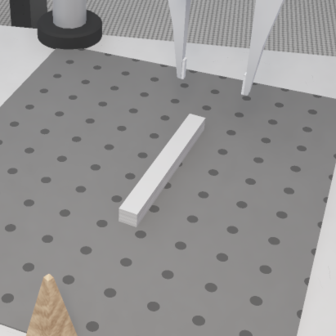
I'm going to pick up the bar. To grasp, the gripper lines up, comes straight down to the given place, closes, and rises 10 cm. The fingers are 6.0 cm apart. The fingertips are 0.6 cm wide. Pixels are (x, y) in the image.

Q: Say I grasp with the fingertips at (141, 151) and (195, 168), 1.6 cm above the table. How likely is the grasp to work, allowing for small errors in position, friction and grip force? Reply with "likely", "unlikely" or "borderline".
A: borderline
